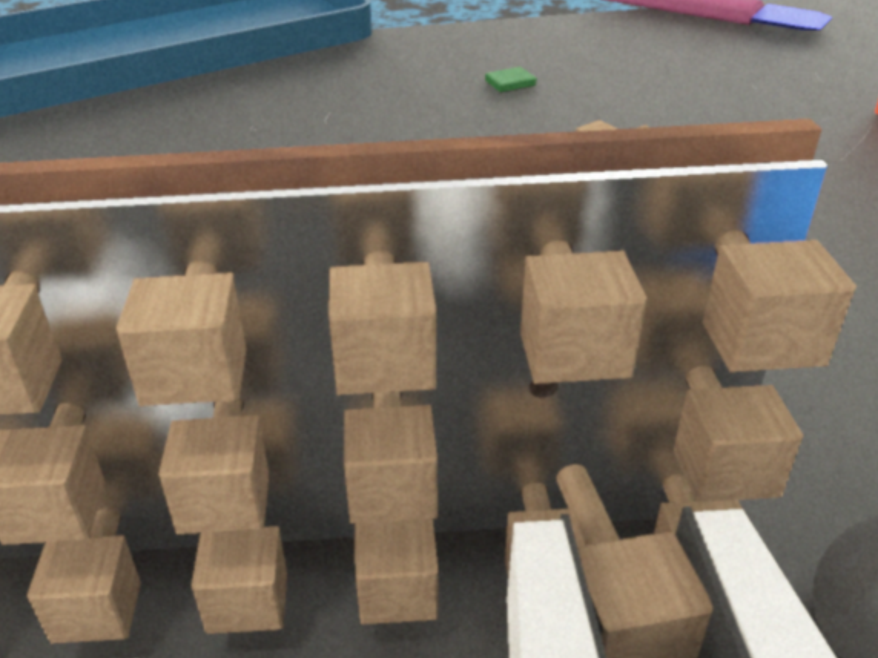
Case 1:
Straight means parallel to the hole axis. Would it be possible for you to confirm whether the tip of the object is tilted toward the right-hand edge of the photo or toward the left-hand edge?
It is tilted toward the left-hand edge.
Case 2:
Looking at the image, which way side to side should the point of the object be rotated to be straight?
Right
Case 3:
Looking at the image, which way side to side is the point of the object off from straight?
Left
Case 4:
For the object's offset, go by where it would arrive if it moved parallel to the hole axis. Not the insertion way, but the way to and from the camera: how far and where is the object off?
2 mm too close to the camera
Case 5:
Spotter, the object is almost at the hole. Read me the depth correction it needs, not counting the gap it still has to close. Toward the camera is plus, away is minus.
-2 mm
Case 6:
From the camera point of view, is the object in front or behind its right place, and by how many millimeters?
In front, 2 mm
